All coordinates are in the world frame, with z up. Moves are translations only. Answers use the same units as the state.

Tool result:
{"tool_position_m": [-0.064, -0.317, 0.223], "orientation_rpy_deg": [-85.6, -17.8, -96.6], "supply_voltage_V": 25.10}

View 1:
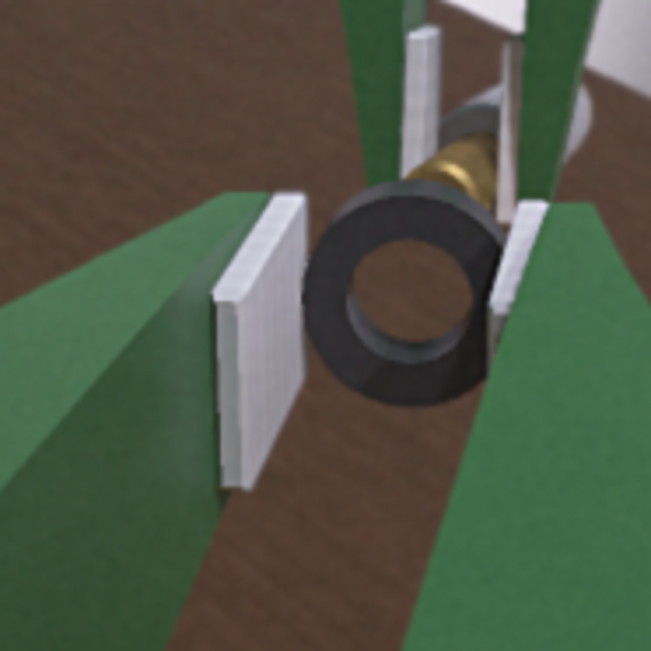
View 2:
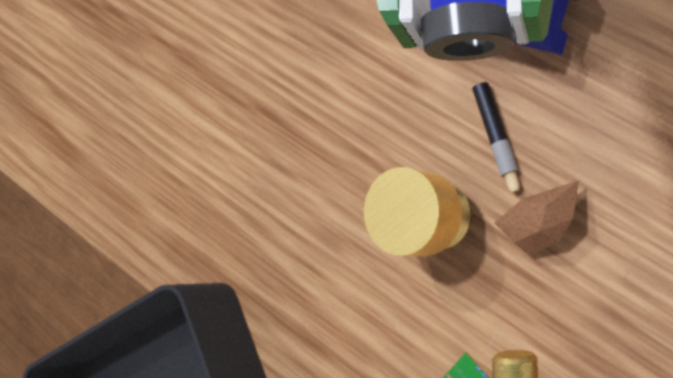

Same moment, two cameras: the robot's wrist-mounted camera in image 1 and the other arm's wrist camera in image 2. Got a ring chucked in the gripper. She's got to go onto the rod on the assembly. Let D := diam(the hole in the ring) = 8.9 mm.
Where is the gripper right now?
[-0.064, -0.317, 0.223]
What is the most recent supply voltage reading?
25.10 V
